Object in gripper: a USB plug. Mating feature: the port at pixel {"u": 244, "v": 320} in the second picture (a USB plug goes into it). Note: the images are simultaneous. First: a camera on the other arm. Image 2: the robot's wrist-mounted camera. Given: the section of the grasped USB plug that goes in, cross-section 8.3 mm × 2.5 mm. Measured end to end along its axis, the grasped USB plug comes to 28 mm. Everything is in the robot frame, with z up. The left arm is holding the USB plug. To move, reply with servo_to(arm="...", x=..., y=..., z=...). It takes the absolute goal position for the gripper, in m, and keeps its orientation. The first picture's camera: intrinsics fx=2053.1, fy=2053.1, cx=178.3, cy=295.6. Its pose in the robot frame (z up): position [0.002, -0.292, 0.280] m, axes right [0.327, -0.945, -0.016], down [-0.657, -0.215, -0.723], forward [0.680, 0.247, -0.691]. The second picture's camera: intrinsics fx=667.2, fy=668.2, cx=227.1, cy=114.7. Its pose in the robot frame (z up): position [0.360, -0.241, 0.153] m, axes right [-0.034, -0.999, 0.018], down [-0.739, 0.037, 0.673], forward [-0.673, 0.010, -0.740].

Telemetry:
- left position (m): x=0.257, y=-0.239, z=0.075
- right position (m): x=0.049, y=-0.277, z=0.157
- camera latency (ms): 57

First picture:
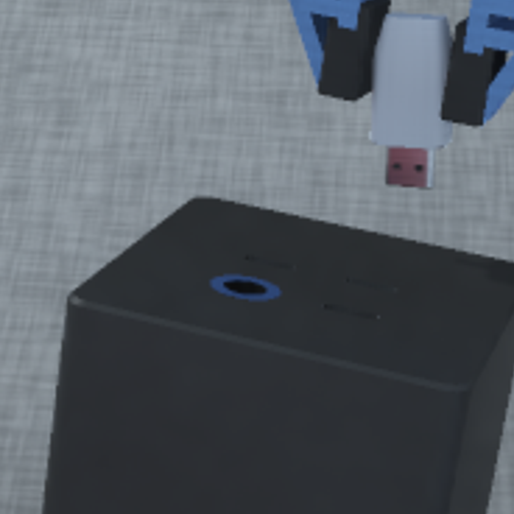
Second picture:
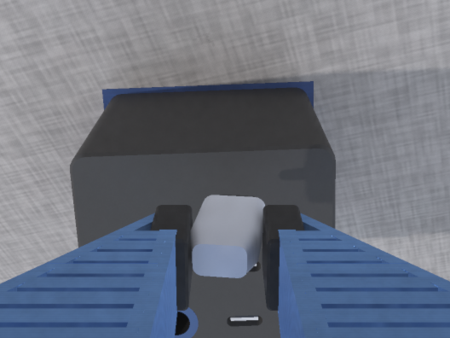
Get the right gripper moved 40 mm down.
servo_to(arm="right", x=0.049, y=-0.277, z=0.117)
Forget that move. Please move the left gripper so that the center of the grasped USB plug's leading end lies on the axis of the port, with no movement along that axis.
servo_to(arm="left", x=0.225, y=-0.239, z=0.091)
